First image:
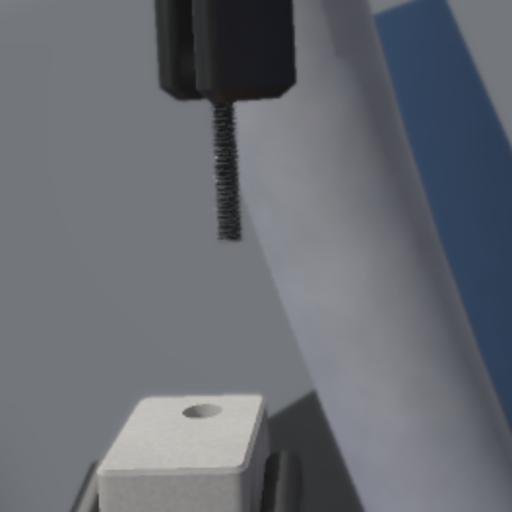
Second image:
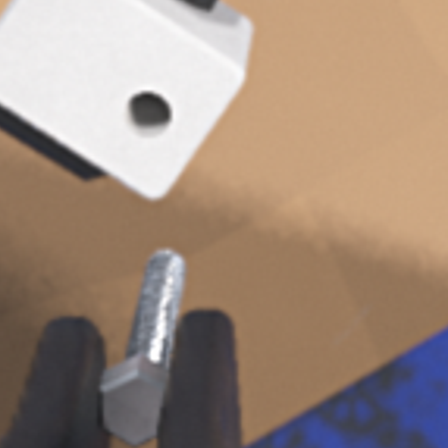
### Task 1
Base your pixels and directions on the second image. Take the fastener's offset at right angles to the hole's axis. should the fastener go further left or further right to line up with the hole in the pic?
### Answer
further left
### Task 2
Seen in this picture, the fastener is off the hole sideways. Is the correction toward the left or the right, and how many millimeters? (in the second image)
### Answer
Toward the left, 6.3 mm
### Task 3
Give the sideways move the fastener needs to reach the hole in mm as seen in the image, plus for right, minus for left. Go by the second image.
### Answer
-6.3 mm
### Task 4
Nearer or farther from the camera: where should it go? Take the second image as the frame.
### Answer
nearer
